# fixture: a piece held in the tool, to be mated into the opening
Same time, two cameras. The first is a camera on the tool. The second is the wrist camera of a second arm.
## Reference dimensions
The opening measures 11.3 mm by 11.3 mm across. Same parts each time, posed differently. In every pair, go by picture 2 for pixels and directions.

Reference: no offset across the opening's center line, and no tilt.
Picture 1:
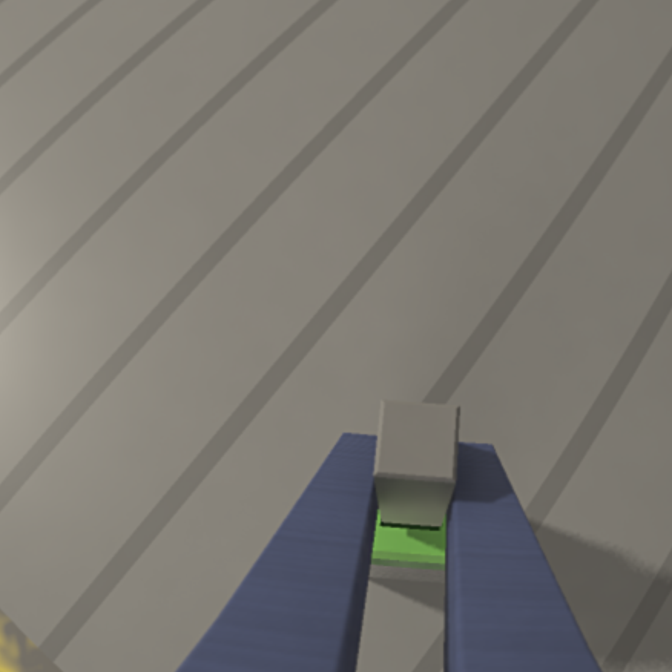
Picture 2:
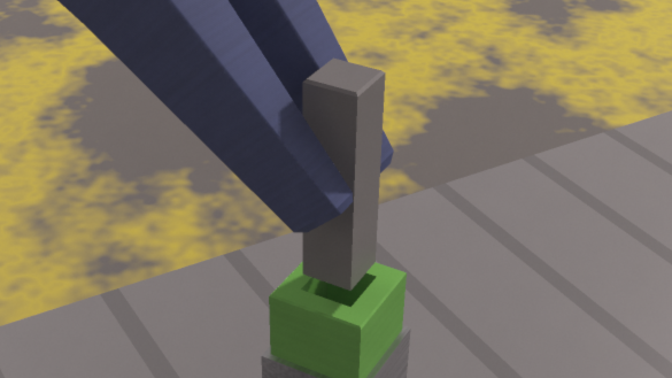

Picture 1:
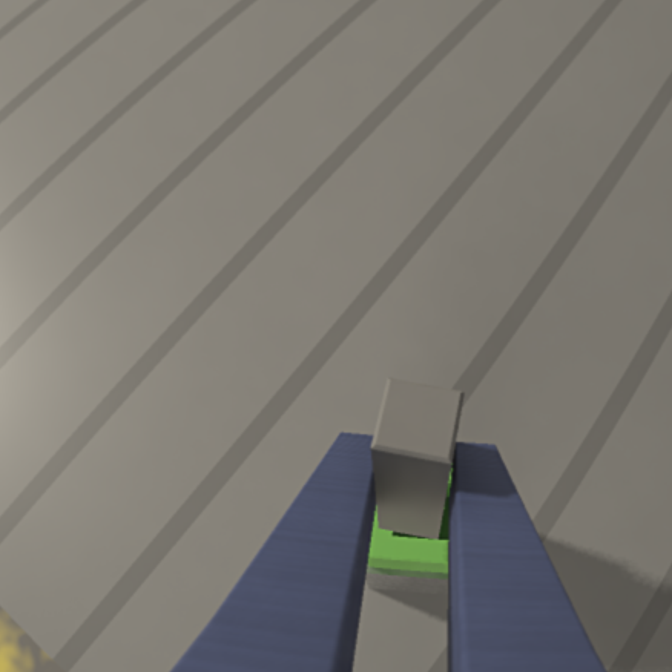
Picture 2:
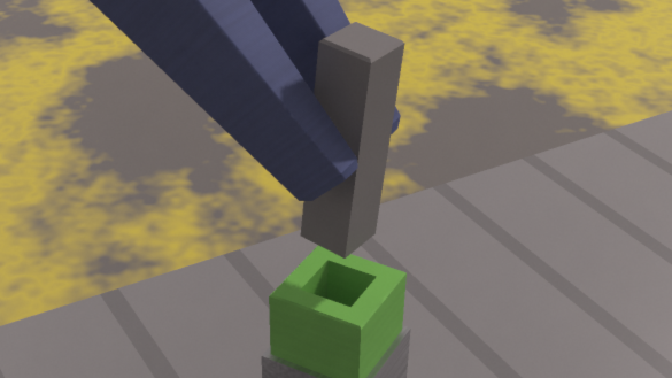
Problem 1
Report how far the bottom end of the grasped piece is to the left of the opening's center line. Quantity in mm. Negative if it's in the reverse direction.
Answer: 0.5

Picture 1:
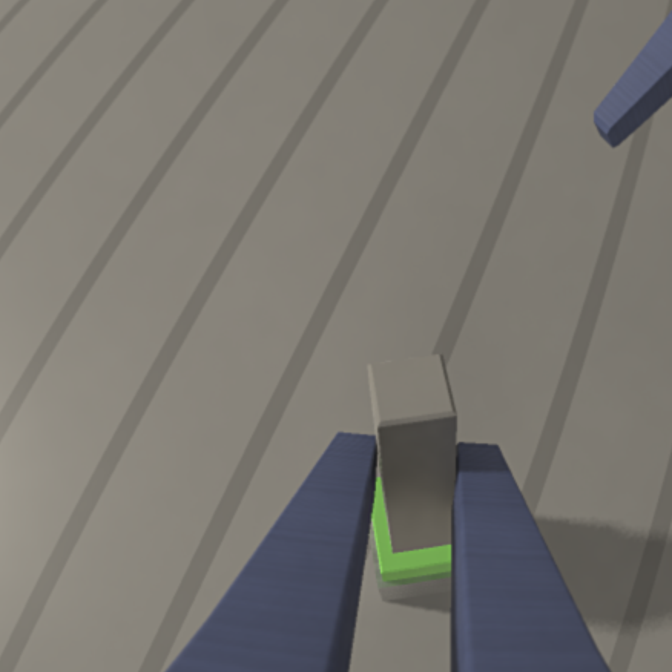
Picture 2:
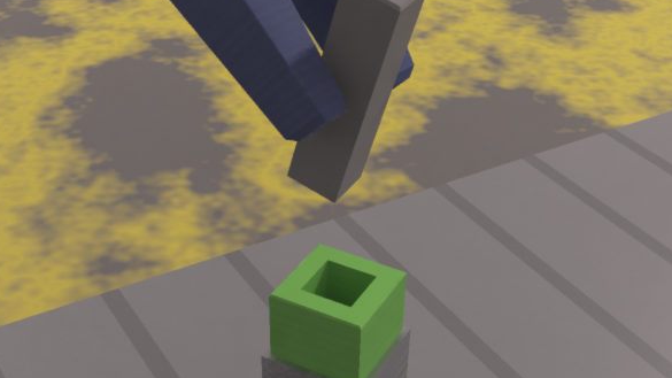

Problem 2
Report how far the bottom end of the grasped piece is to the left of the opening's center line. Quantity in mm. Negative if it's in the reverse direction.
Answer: 3.4

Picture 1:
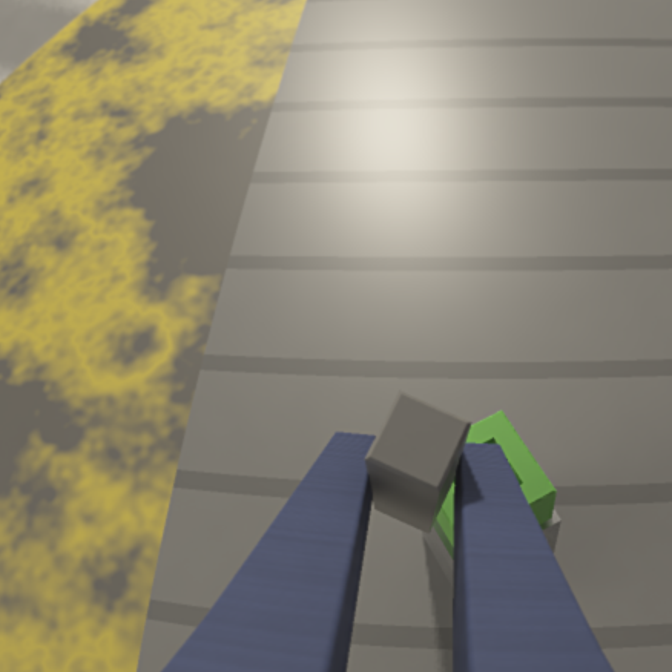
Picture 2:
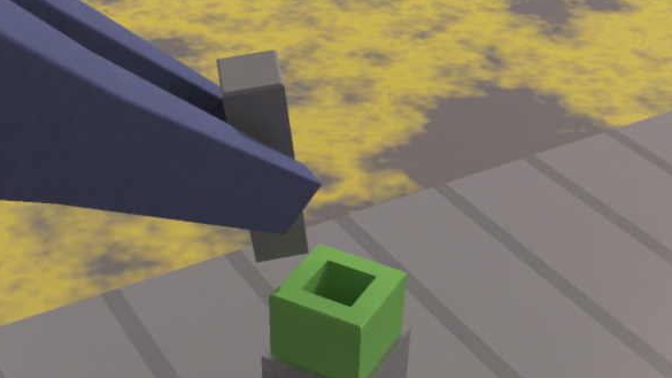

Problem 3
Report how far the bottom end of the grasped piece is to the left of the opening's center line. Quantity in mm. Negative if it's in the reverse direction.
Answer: 12.1

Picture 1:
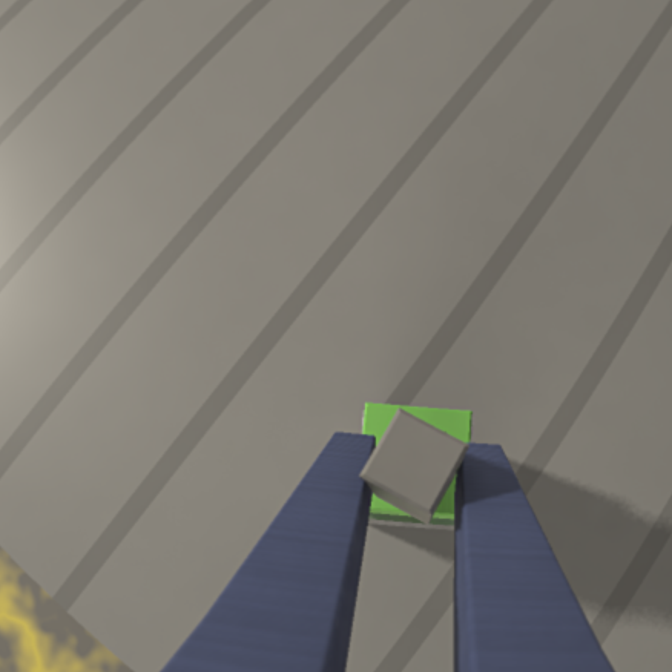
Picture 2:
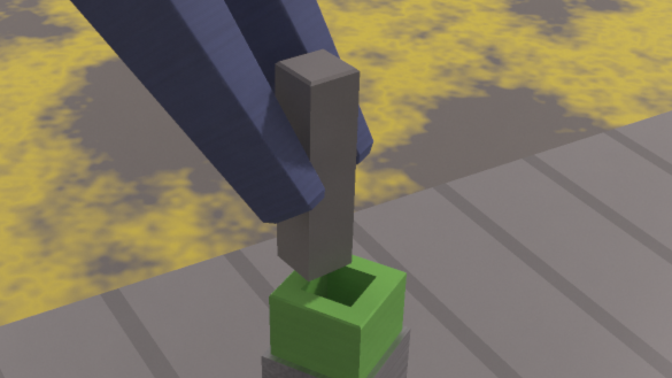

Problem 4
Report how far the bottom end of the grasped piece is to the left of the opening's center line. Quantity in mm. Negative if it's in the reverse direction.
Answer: 5.0

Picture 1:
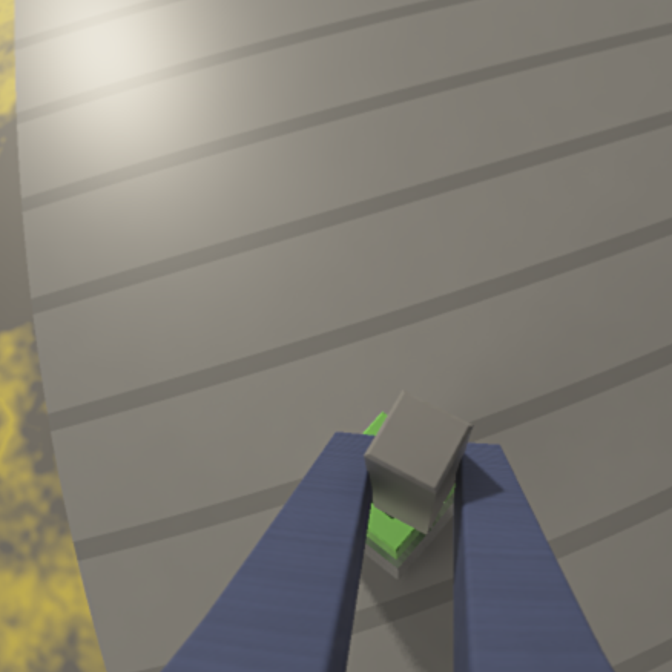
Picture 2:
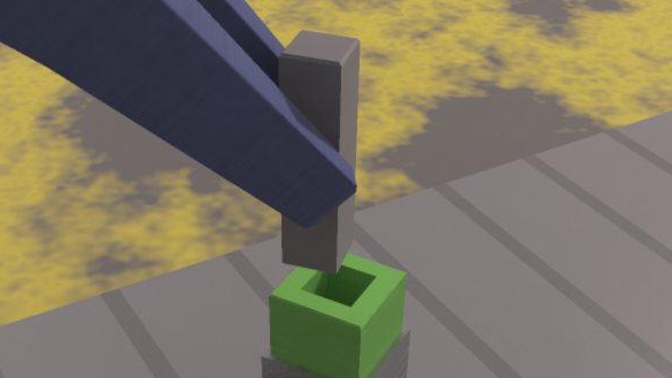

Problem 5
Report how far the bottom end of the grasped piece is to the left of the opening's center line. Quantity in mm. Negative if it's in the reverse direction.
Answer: 4.2
